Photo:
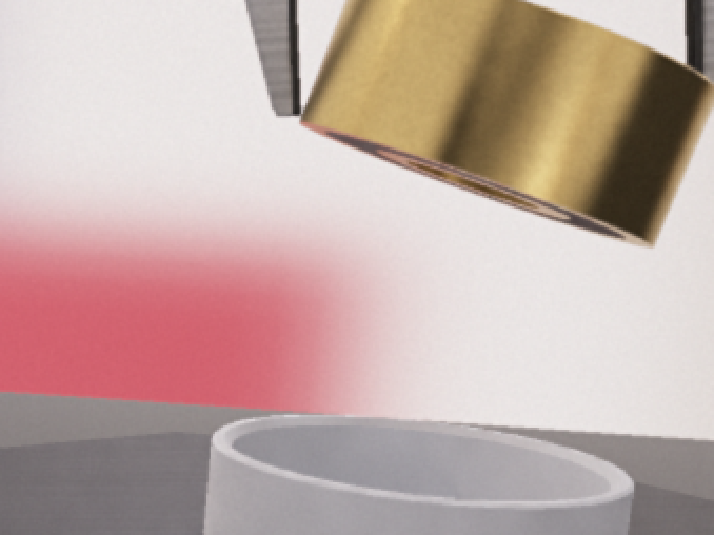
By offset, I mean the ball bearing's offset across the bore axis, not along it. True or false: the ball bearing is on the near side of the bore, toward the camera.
False

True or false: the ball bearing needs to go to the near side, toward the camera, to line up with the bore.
True

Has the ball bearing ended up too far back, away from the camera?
Yes

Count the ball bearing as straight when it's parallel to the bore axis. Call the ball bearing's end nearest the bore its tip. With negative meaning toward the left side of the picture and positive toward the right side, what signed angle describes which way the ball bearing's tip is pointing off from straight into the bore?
-15°

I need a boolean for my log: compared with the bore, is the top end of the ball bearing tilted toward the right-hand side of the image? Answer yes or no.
yes

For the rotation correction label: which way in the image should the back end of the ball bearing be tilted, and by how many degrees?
Left, 15°

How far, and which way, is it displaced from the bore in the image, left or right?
3 mm right

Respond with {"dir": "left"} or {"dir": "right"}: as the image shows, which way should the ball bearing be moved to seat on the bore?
{"dir": "left"}

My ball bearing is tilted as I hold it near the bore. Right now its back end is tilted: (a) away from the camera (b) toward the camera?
a

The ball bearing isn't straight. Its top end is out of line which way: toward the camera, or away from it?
away
